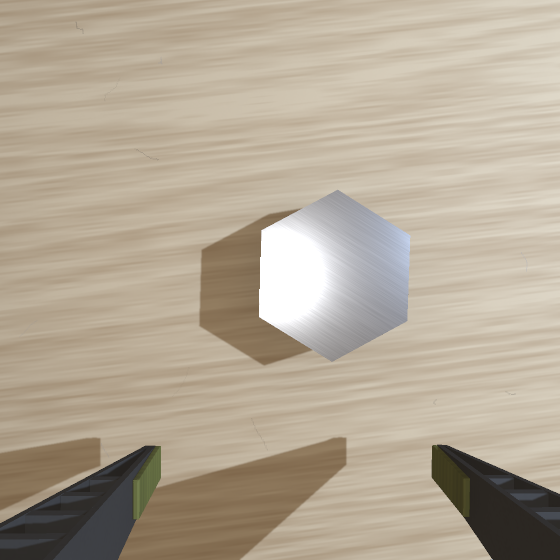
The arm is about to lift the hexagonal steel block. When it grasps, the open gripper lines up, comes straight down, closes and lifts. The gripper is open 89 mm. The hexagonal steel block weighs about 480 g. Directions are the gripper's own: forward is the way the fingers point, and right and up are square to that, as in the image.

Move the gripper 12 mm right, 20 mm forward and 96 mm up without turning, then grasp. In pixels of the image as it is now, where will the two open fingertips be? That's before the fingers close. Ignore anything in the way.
[210, 181] and [443, 185]

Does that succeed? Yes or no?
No
